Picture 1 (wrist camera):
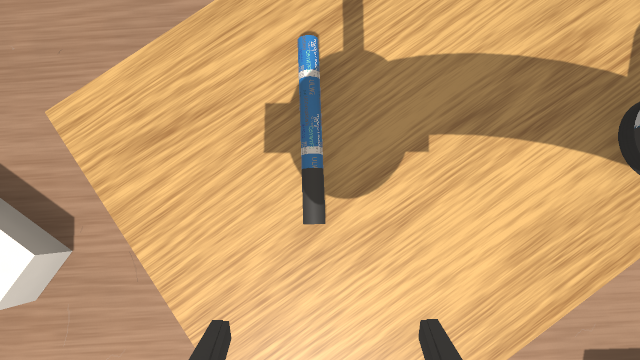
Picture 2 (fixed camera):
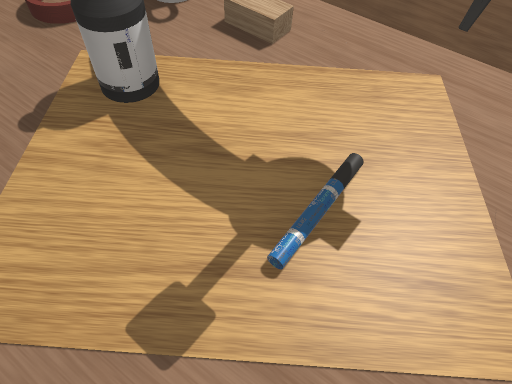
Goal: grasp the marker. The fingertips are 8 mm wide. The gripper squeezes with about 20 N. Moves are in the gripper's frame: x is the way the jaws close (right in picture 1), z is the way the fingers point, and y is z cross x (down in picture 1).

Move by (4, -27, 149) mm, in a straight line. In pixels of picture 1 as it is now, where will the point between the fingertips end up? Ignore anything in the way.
(328, 135)

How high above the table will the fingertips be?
27 mm

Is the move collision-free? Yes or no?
Yes

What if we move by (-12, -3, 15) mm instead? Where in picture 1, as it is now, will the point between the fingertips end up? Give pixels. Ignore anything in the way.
(292, 293)

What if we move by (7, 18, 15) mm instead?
(342, 335)

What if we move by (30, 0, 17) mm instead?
(400, 296)

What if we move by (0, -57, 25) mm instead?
(323, 154)

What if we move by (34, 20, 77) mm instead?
(384, 251)

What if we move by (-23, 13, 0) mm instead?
(261, 356)
